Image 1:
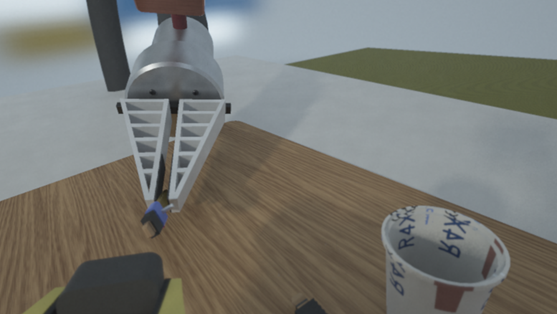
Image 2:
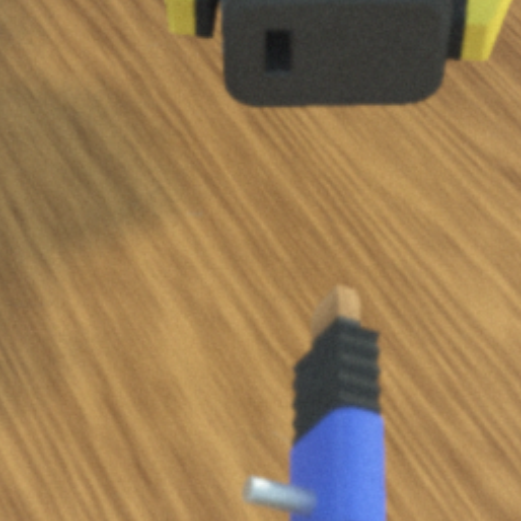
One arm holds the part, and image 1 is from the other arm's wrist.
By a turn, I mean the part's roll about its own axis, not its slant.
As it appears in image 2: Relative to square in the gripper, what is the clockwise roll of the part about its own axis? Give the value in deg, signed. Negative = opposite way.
28
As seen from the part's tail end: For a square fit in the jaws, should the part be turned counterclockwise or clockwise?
Counterclockwise
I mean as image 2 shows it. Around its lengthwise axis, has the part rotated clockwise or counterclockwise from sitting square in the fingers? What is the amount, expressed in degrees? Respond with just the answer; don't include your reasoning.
Clockwise, 28°
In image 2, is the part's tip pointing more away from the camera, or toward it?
Away
